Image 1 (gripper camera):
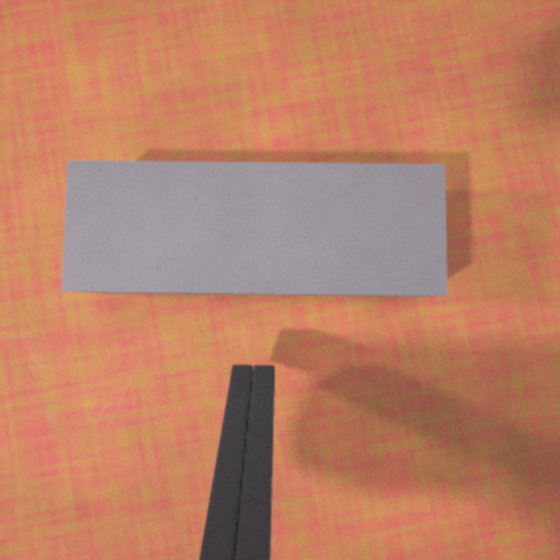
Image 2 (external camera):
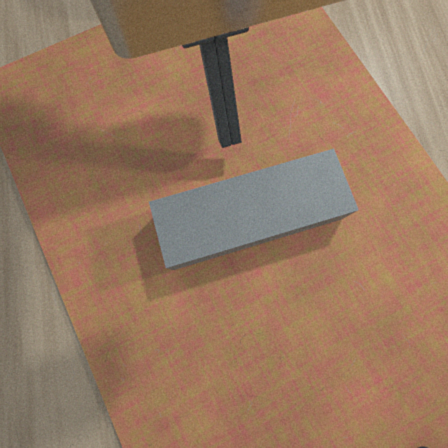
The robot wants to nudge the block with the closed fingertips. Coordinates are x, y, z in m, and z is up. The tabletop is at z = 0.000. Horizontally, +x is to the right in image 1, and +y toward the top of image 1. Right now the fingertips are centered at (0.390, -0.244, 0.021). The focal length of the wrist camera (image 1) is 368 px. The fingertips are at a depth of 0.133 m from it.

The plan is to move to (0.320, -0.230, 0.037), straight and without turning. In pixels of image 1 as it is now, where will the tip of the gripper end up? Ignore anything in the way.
(31, 342)

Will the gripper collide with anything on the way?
No
